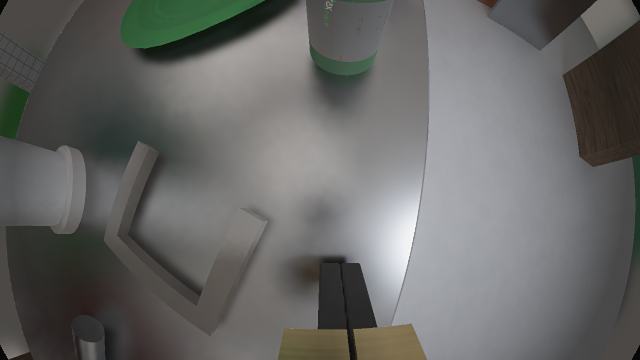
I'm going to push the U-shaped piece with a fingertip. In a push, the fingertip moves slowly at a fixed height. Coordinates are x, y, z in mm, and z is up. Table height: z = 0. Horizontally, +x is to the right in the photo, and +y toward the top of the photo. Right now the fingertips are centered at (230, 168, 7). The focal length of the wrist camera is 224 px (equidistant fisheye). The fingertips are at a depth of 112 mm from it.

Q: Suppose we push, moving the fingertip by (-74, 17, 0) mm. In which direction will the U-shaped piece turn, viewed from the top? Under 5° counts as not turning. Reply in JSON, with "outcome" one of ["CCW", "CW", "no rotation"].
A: {"outcome": "CCW"}
